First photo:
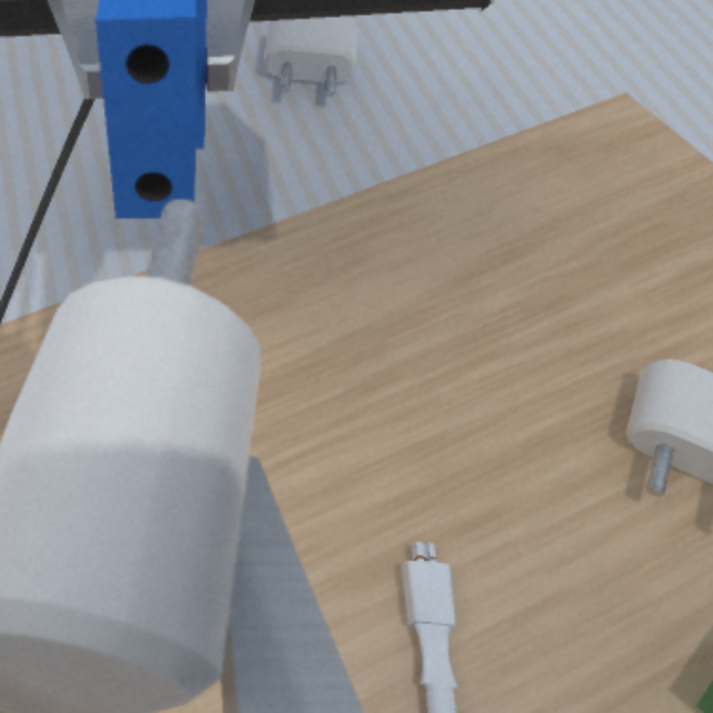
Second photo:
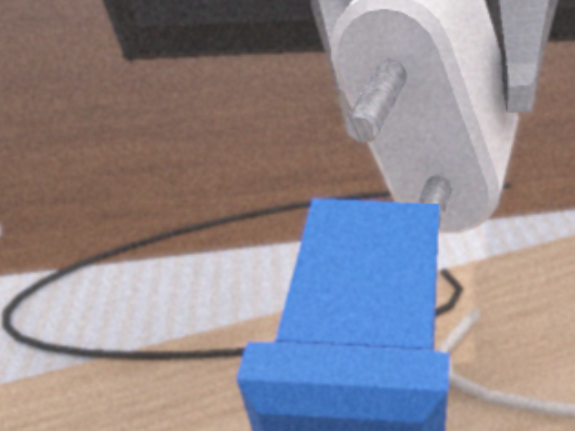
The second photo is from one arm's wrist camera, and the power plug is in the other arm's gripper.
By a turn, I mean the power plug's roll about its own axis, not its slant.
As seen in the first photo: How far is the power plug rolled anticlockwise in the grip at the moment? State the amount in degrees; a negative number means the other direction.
-19
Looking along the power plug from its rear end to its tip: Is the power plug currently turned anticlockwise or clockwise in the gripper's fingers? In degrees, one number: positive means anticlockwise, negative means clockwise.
-19
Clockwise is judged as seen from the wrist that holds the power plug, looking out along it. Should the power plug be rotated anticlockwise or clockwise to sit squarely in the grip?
Anticlockwise
